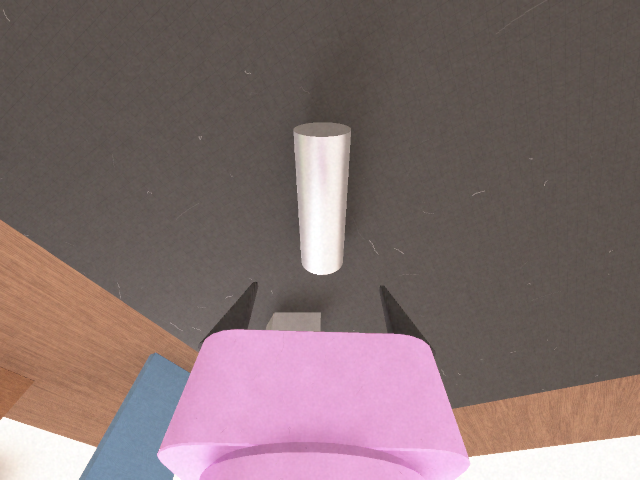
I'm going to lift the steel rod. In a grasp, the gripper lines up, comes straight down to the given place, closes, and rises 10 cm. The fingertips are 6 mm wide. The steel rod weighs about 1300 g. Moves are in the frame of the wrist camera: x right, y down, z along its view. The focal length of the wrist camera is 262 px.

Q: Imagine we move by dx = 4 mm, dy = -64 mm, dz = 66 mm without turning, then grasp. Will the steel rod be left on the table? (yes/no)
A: no

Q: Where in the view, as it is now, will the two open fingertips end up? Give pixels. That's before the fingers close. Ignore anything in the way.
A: (280, 198) and (366, 200)

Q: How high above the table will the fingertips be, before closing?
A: 14 mm

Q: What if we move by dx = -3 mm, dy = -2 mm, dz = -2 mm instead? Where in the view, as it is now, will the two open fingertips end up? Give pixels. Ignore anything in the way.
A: (252, 281) and (375, 284)

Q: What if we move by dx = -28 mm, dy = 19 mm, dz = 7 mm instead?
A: (216, 311) and (333, 315)

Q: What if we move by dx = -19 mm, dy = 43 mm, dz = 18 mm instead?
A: (236, 343) and (345, 346)

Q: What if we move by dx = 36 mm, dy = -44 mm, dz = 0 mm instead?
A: (317, 213) and (438, 216)
